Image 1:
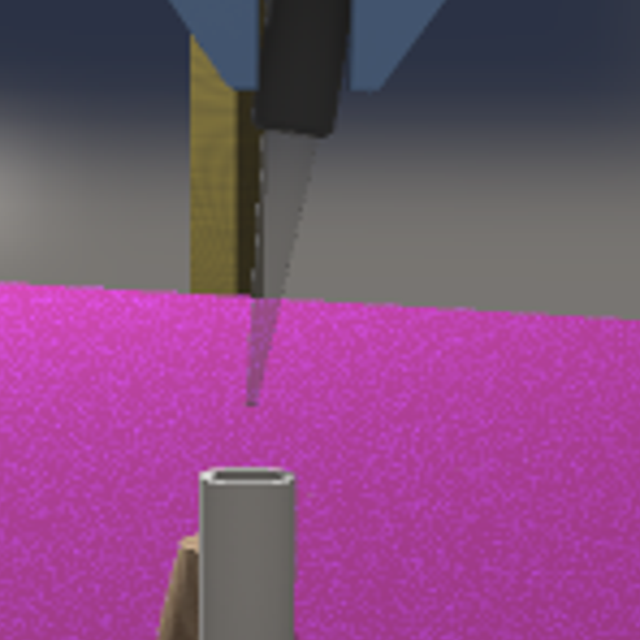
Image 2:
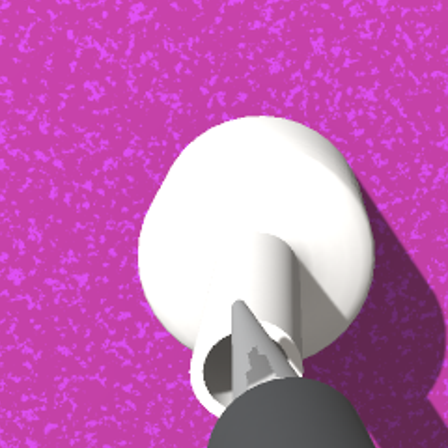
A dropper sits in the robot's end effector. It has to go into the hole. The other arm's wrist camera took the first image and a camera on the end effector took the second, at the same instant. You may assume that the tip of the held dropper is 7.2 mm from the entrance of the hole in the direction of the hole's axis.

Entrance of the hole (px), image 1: (247, 475)
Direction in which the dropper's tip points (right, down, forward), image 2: [-0.26, -0.17, 0.95]

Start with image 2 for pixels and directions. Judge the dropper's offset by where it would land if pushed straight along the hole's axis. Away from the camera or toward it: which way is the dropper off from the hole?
toward

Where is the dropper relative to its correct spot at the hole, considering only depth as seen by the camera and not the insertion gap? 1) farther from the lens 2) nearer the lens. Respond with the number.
2
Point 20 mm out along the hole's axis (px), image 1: (249, 312)
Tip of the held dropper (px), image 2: (238, 306)

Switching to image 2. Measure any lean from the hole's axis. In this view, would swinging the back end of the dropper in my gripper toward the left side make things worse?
No

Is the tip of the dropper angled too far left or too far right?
Too far left
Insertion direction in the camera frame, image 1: [-0.01, 0.98, 0.21]
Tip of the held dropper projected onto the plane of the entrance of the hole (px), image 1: (250, 461)
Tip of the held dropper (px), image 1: (250, 405)
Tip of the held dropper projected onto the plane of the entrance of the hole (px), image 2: (242, 283)

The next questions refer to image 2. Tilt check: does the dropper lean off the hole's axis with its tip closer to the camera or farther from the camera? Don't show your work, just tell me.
Farther

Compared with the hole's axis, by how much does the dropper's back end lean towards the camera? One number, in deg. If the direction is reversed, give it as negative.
4
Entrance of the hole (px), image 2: (246, 371)
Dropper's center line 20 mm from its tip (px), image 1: (274, 247)
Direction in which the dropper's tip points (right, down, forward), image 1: [-0.14, 0.97, 0.17]
